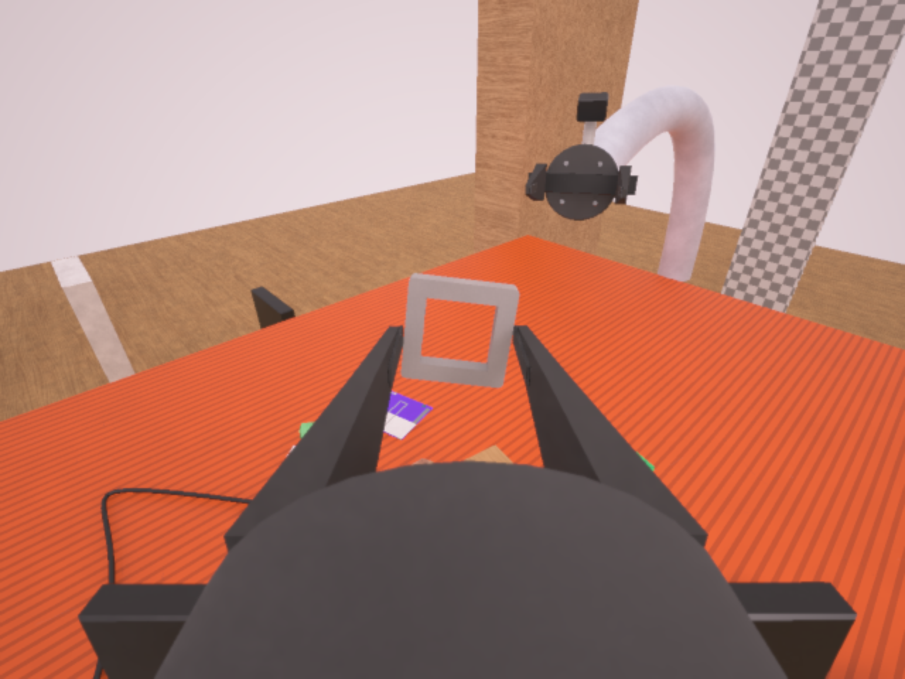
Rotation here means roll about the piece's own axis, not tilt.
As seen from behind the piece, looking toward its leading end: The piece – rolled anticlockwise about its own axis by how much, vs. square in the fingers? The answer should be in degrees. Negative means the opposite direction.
-7
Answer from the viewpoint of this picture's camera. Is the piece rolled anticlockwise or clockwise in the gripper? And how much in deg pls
7° clockwise
